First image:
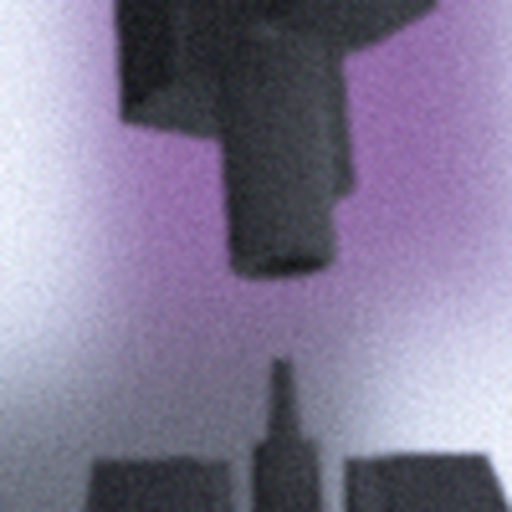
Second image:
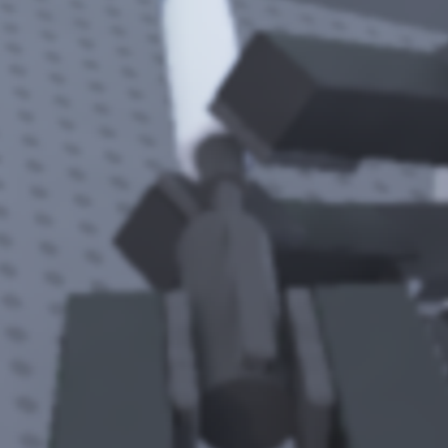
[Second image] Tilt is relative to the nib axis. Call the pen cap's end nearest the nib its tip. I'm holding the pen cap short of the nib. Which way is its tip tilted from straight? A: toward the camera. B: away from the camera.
A

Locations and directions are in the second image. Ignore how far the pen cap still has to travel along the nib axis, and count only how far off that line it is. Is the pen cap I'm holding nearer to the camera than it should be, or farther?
It's nearer than it should be.

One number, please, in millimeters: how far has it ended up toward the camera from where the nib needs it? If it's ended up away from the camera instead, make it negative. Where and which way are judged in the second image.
+1.8 mm

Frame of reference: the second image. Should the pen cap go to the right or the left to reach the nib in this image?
The right
